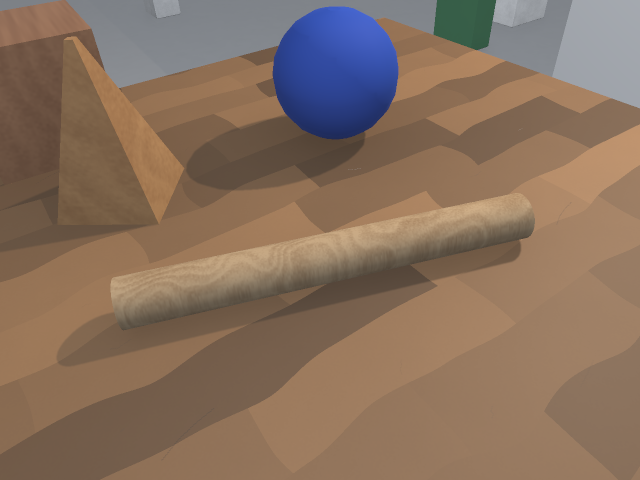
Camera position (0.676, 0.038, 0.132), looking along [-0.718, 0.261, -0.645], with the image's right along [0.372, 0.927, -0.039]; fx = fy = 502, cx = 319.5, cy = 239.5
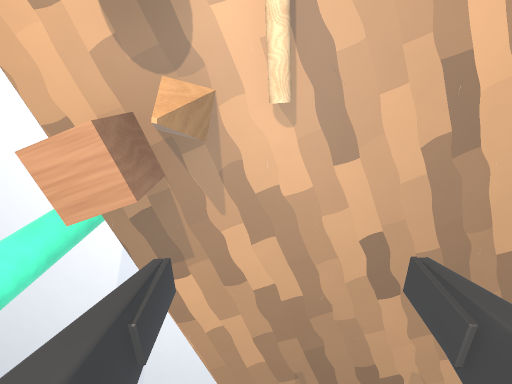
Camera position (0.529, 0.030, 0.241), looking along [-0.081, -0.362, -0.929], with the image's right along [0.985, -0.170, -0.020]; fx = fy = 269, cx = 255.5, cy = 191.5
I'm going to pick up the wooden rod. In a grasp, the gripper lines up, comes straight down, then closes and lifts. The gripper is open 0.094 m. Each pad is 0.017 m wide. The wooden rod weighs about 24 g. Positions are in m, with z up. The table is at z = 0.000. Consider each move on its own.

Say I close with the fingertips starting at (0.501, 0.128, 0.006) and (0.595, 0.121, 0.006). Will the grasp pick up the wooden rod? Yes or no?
Yes

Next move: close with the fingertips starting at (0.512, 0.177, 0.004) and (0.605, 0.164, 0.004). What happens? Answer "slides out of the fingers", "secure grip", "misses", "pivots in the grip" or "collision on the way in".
secure grip

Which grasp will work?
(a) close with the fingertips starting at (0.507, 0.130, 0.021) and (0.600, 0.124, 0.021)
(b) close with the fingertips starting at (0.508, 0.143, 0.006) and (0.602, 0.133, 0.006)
(b)

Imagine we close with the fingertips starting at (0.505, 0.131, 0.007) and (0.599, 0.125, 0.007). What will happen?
It's held firmly, and lifts cleanly.

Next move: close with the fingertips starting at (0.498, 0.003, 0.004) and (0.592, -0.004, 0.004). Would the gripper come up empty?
Yes

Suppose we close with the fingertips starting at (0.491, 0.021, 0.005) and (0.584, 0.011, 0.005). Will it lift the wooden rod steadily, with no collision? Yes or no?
No
